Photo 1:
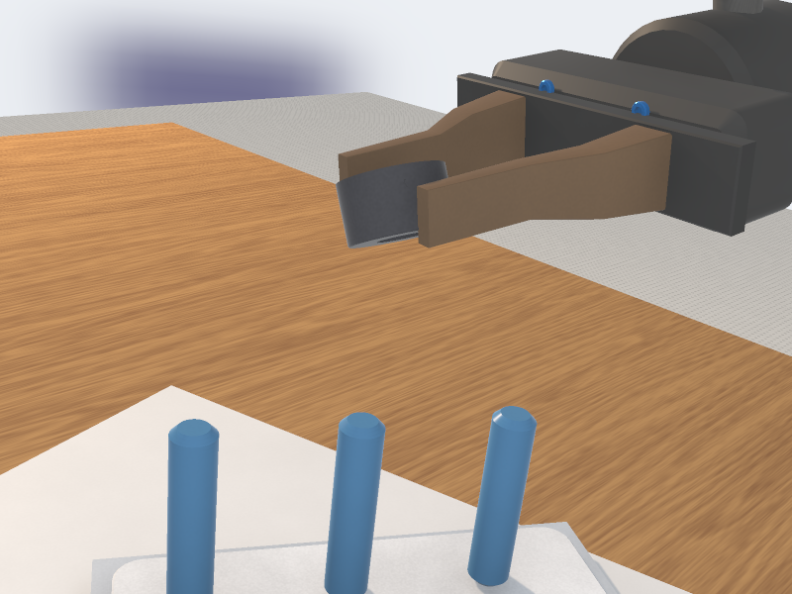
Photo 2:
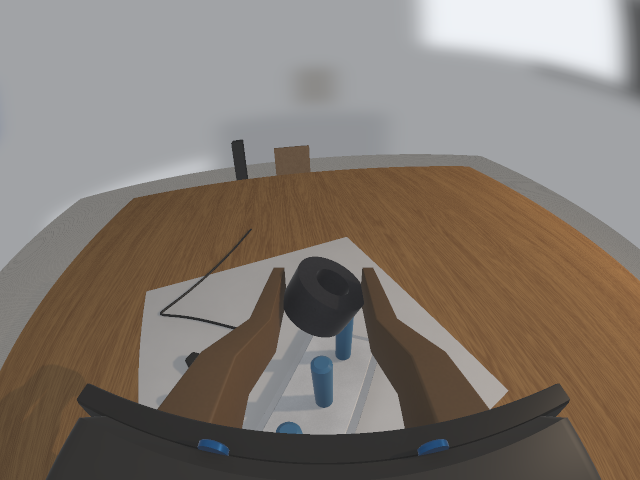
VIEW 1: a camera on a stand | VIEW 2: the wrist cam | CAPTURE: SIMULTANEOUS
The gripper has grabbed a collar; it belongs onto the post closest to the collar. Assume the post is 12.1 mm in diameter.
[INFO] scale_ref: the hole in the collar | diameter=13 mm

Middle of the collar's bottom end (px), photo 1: (403,237)
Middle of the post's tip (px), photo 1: (362,420)
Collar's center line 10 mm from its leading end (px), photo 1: (394,196)
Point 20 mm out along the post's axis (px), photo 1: (370,349)
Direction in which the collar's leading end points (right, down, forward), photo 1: [0.20, 0.98, 0.00]
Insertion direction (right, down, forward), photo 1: [-0.10, 0.92, 0.37]
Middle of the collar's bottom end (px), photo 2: (314,309)
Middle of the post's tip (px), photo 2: (321,362)
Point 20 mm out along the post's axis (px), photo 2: (319,341)
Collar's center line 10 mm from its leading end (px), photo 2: (326,292)
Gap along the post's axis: 49 mm
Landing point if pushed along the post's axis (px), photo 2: (319,371)
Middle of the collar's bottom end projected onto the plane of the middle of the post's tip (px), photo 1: (382,416)
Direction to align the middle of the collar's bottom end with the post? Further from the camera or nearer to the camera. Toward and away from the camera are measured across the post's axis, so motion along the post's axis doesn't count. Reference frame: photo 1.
Nearer
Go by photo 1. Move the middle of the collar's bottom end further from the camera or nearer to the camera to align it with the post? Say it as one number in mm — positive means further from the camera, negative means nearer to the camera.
-3
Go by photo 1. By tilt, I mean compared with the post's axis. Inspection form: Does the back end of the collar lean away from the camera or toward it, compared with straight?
The back end leans 22° away from the camera.
